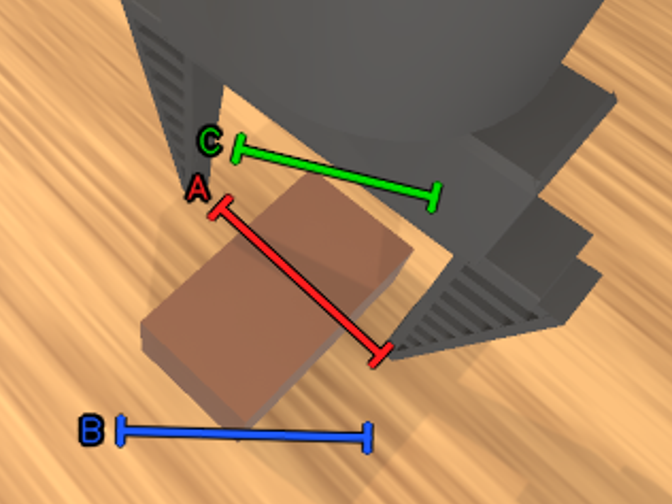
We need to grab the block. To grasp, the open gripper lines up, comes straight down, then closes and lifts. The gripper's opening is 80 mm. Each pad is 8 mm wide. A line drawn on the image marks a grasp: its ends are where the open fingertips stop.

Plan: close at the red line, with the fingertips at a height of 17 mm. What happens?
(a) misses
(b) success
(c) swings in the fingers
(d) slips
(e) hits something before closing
b
